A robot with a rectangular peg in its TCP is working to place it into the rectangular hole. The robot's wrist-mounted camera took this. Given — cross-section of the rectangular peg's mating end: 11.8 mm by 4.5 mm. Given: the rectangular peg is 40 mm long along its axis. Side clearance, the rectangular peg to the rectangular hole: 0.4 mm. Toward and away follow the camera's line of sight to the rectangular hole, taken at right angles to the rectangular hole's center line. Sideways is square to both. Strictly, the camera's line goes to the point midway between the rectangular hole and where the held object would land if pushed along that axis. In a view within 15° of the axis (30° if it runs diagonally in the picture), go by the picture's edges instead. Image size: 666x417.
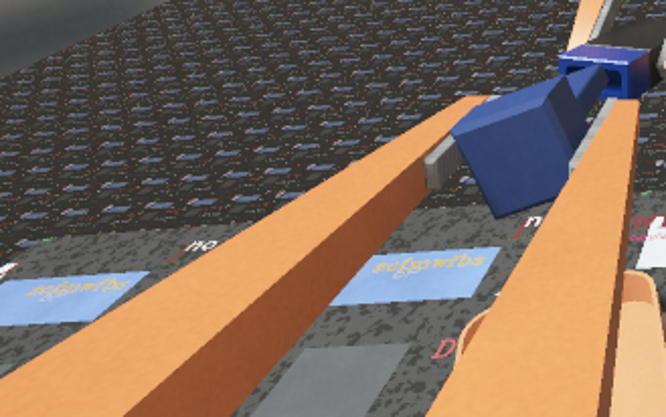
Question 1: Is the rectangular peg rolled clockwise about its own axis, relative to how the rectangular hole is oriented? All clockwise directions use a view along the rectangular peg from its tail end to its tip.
No

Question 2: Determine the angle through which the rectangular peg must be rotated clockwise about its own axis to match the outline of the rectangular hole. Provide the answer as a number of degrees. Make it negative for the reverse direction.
22

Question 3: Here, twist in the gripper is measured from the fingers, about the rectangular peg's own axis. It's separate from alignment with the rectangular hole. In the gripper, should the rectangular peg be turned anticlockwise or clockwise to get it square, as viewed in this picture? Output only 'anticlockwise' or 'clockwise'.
clockwise

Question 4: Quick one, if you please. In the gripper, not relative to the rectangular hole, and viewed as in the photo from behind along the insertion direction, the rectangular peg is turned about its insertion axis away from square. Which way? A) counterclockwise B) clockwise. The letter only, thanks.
A

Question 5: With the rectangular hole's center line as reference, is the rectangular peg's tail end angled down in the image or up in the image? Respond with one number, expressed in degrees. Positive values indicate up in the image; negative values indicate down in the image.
-9

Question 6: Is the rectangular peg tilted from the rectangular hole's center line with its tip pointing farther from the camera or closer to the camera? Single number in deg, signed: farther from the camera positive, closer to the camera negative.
11

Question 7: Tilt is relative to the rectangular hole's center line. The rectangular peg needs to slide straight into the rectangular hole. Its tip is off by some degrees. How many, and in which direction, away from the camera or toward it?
11 degrees, away from the camera.
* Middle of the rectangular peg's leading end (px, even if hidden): (579, 81)
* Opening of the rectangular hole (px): (593, 80)
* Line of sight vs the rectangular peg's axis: 23°
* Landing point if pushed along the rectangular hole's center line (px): (592, 73)
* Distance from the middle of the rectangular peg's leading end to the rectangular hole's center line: 1.4 mm
